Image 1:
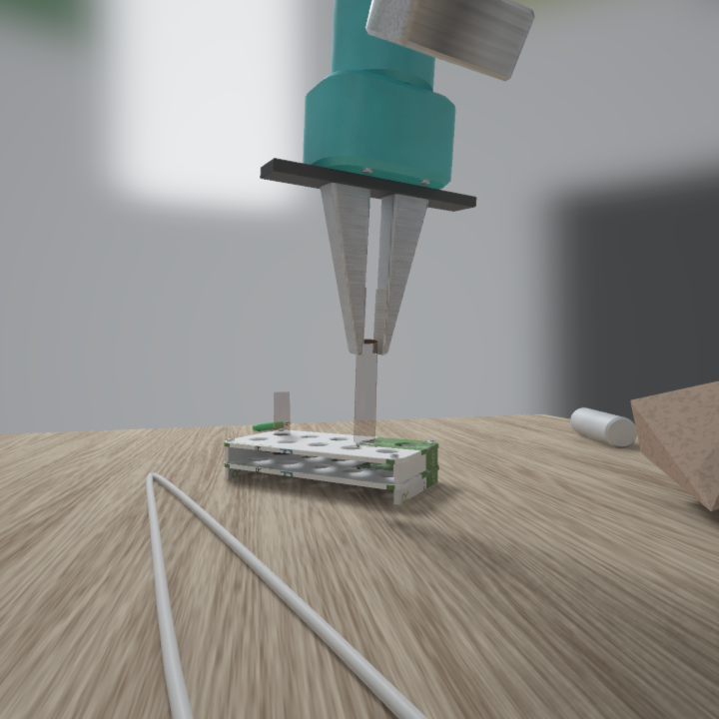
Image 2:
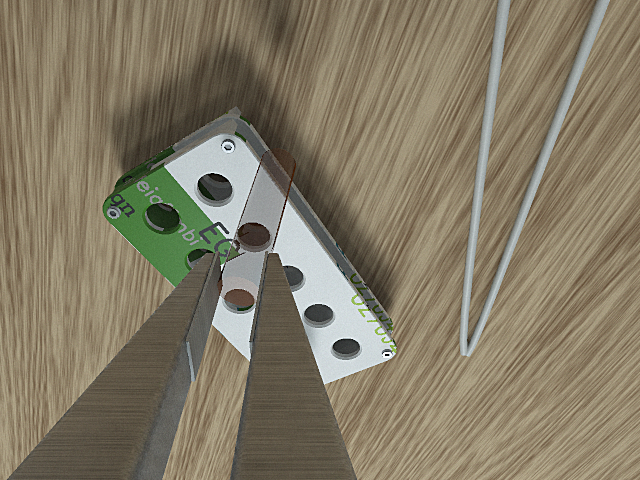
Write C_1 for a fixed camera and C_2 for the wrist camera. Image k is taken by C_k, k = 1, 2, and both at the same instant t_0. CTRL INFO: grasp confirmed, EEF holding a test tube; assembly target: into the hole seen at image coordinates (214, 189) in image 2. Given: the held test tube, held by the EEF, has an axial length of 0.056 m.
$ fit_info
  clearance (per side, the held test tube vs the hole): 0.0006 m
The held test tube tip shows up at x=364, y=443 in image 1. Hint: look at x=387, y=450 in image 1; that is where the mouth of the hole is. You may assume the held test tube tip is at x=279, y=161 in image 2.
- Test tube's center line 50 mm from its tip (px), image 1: x=366, y=351
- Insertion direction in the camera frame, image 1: [0.01, 1.00, 0.00]
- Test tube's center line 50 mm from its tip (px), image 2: x=244, y=275
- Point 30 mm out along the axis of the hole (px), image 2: x=198, y=238
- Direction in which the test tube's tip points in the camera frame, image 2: [0.13, -0.70, 0.70]
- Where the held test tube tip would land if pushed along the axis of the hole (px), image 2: x=280, y=149
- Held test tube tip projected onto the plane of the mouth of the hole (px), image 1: x=364, y=460
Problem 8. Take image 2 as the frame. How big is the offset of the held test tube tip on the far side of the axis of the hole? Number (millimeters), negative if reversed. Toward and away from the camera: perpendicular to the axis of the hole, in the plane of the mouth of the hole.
-22.6
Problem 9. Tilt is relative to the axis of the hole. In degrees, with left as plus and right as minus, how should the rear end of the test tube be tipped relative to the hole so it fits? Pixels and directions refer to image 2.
-5°
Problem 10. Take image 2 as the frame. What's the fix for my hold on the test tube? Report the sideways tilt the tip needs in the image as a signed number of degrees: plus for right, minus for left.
-5°
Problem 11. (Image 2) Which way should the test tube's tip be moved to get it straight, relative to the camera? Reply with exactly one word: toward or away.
away
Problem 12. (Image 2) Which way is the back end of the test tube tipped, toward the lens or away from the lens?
Away from the lens
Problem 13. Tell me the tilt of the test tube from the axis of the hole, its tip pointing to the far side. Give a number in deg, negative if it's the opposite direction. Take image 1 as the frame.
-11
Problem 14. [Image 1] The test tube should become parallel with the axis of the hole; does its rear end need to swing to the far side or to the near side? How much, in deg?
Near side, 11°
